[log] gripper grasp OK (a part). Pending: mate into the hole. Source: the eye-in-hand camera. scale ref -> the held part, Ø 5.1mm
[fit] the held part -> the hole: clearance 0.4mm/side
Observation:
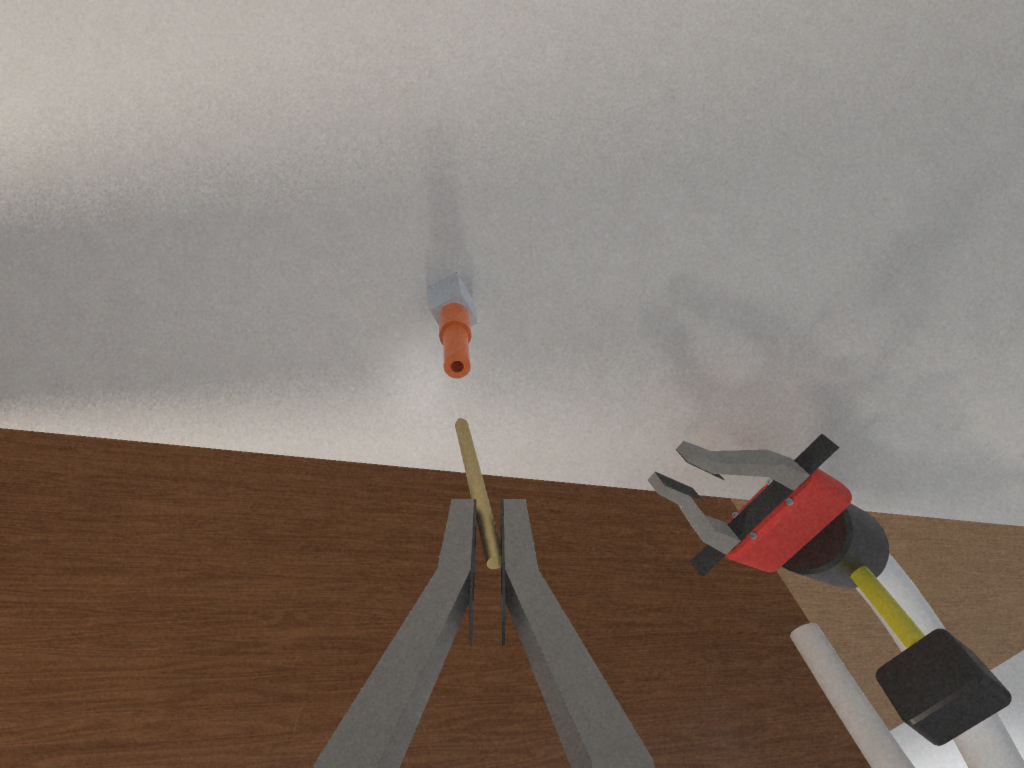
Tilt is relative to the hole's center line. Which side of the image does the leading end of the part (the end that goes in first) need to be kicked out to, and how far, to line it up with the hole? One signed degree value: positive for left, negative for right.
-6°

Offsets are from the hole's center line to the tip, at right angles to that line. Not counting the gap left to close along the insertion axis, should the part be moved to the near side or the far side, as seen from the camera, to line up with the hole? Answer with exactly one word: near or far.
near

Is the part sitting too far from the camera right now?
Yes

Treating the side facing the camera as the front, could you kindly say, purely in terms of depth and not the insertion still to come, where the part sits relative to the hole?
Behind it
